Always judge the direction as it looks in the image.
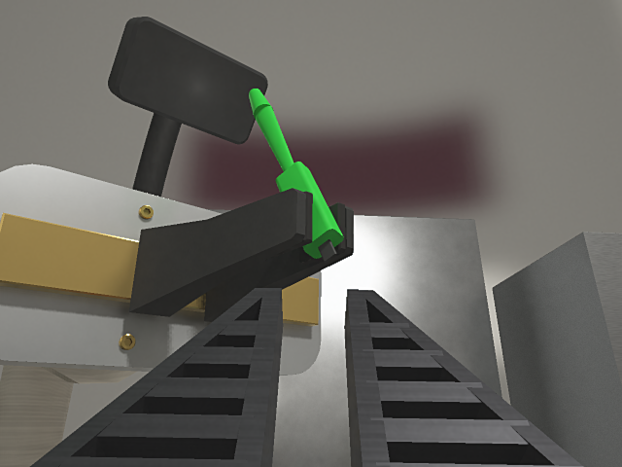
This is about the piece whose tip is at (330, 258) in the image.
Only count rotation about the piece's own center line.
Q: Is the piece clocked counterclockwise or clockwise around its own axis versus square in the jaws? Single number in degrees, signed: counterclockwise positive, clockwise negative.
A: -19.1
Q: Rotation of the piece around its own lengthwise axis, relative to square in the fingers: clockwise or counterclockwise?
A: clockwise
